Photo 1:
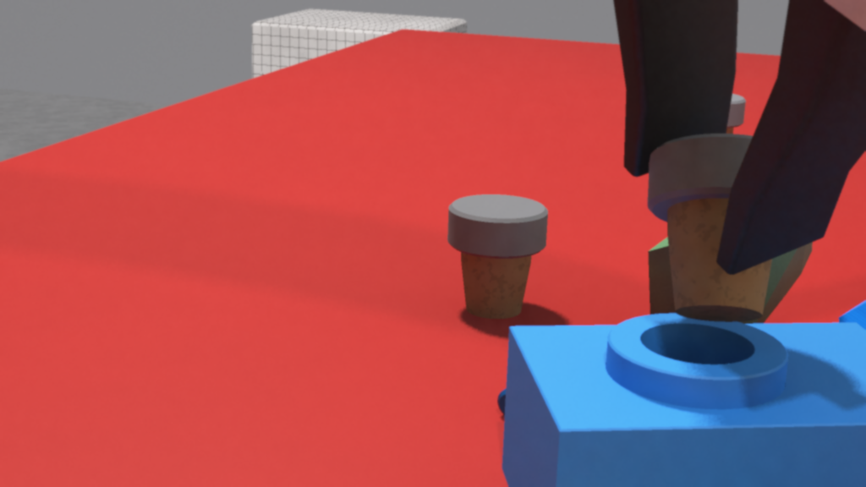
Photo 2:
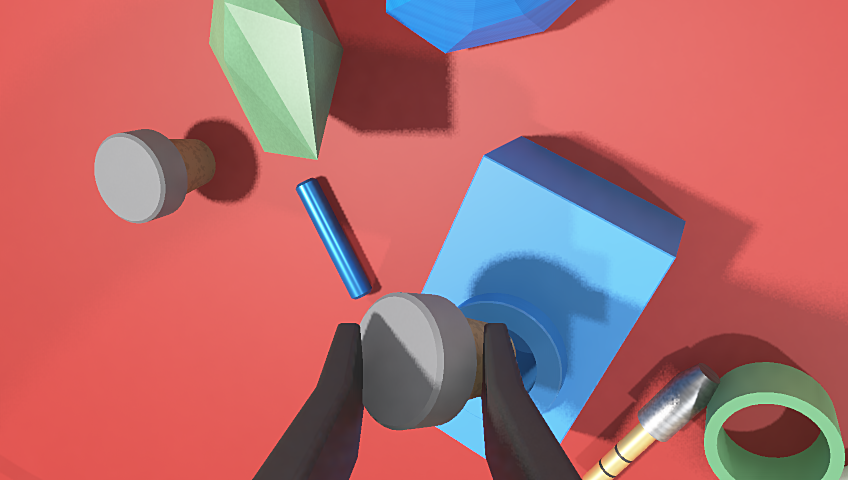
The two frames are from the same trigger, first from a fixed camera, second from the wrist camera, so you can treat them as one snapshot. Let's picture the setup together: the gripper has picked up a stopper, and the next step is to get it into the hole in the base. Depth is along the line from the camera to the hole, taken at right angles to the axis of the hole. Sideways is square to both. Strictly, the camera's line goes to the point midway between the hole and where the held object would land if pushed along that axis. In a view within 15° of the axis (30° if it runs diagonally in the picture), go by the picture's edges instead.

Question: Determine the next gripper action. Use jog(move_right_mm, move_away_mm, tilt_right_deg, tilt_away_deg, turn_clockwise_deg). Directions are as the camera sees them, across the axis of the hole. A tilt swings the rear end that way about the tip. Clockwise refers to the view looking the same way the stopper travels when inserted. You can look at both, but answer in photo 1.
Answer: jog(-3.4, -2.9, 4, -30, 0)
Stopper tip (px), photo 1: (718, 313)
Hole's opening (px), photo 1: (697, 343)
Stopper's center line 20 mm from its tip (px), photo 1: (721, 213)
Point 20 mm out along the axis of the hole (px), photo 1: (707, 243)
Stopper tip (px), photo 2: (489, 357)
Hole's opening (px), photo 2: (495, 364)
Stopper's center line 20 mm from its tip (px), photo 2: (431, 359)
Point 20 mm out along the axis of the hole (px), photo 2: (467, 402)
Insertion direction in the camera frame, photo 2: [0.38, -0.26, 0.89]
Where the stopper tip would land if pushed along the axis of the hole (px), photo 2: (496, 348)
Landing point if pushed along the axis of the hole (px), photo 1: (715, 339)
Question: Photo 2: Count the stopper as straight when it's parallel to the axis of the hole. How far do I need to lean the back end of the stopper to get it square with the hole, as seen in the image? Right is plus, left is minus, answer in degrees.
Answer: 30.2°
